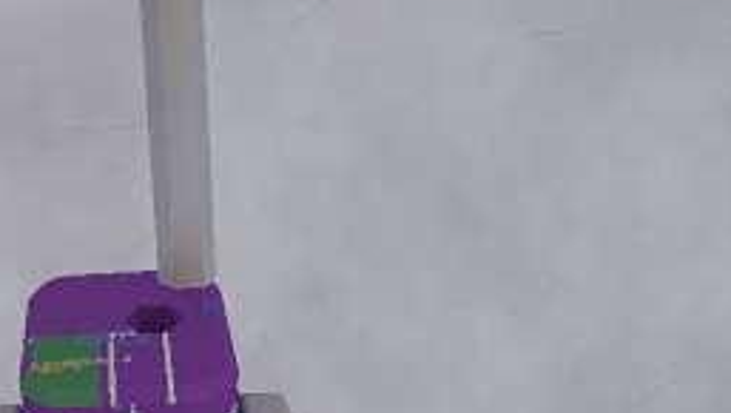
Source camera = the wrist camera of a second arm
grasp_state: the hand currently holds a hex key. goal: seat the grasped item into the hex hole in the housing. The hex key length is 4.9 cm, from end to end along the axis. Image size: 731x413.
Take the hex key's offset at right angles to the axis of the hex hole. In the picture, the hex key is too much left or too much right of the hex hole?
Too much right
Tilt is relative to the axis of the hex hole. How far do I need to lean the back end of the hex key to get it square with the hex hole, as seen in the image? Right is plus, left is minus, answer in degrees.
2°
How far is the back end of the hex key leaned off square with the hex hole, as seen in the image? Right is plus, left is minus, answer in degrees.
-2°
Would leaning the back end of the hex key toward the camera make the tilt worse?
No
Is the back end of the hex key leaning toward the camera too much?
No
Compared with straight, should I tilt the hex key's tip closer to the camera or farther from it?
Farther from the camera.
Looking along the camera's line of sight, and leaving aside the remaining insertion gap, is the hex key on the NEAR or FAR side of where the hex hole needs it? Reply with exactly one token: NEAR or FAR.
NEAR
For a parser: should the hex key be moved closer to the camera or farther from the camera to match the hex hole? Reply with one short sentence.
It should be moved farther from the camera.
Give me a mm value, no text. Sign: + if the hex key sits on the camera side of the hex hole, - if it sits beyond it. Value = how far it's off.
4
